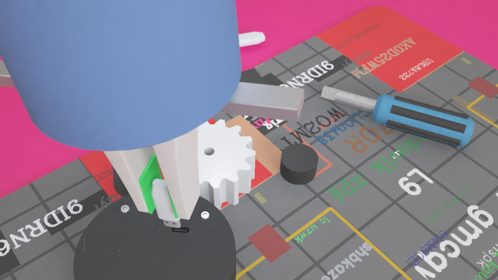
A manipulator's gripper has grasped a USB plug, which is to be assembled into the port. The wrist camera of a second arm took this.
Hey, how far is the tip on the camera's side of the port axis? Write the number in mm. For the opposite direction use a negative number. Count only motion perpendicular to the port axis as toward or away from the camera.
3
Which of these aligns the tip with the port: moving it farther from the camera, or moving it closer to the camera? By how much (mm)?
farther, 3 mm
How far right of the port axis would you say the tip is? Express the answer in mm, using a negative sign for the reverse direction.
-3
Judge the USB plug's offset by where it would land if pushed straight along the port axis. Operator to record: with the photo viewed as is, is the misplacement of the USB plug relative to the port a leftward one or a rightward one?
Leftward
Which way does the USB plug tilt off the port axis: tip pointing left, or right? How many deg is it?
right, 3.8 degrees
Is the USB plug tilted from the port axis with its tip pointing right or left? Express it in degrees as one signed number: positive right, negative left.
3.8
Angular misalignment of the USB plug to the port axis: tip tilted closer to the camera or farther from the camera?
closer
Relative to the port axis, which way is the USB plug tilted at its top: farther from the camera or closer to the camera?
farther
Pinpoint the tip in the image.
(172,225)
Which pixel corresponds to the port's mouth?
(180,229)
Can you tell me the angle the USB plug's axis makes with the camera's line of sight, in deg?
39.1 degrees
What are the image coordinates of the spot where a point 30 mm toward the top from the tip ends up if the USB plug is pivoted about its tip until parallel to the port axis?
(166,186)
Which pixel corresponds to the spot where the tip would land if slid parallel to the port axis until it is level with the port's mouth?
(174,236)
